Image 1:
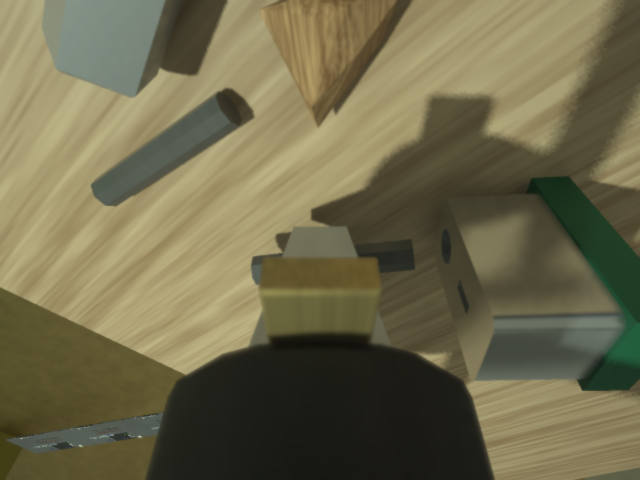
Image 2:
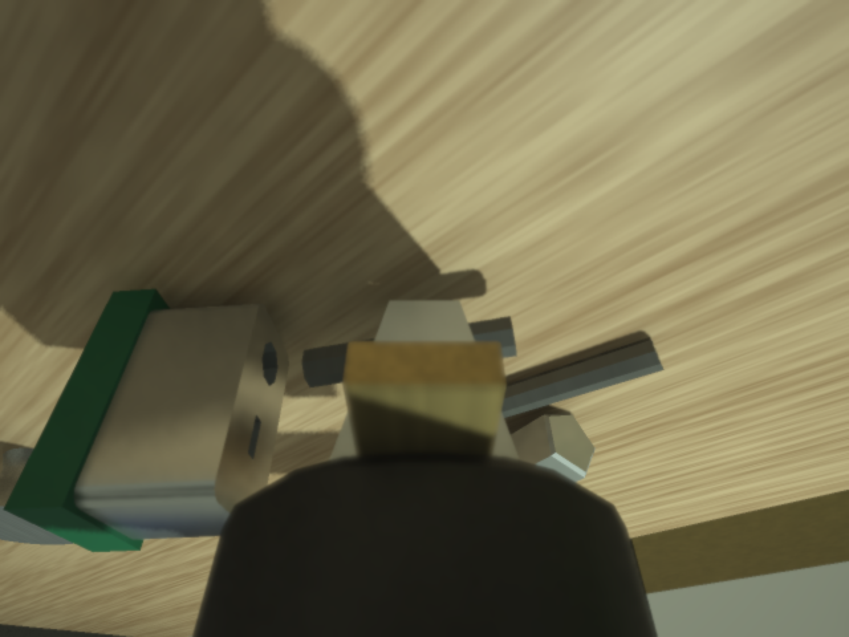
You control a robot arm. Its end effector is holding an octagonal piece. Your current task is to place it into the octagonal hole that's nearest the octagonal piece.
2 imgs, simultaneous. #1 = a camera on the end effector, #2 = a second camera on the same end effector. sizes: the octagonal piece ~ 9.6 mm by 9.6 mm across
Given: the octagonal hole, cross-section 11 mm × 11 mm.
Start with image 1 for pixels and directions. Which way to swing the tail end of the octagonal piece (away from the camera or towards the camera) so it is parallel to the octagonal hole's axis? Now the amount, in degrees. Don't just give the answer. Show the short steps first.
If it were straight, the octagonal piece would be seen about 80° from end-on
It's seen about 86° from end-on
Its tail end leans 86 - 80 = 6° away from the camera, so its tip points towards the camera
Answer: towards, 6°
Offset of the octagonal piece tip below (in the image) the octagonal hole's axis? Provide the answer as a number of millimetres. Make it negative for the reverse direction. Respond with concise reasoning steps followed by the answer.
Tip at (412, 254), octagonal hole at (446, 246)
Gap along the axis ≈ 10.8 mm
Pushed straight in, it lands at (447, 252)
Its miss has a component of 6.5 px down in the image
Scale that way ≈ 3.15 px/mm
Offset = 6.5 / 3.15 = 2.1 mm
Answer: 2.1
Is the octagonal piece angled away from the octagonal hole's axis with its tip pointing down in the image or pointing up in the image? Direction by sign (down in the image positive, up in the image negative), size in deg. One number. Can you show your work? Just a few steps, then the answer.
Tip at (412, 254)
50 mm back along its center line: (262, 269)
If it were straight, that would be at (257, 259)
The difference has a component of 10.2 px down in the image
At about 3.01 px/mm, that's 10.2 / 3.01 = 3.4 mm
Its tail end leans asin(3.4 / 50) = 4° that way, so its tip points up in the image
Answer: -4
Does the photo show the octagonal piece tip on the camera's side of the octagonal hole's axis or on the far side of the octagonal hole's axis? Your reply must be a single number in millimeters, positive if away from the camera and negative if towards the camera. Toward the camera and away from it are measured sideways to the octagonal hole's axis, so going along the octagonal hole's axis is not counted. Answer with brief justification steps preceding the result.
Image 1: tip at (412, 254), octagonal hole at (446, 246)
Image 2: tip at (309, 368), octagonal hole at (270, 363)
Let g be the gap along the axis, d the offset away from image 1's camera, and s the offset downward in image 1
s ≈ 2.1 mm
In image 1 it looks 10.1 mm out along the axis: 0.97 g + 0.26 d = 10.1
In image 2 it looks 1.7 mm across the axis (down is positive): -0.99 d + 0.15 s = 1.7
Solving: g = 10.8 mm, d = -1.4 mm
Answer: -1.4
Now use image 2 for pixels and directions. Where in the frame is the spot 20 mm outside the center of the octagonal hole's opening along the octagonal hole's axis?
(346, 359)
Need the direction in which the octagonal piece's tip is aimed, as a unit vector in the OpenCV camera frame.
[-0.98, 0.16, 0.12]
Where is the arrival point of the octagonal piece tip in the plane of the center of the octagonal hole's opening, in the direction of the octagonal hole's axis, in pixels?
(267, 370)
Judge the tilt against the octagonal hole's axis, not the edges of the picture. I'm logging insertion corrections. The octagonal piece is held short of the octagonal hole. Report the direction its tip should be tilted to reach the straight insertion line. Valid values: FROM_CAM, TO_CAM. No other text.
TO_CAM
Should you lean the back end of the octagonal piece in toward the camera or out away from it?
away
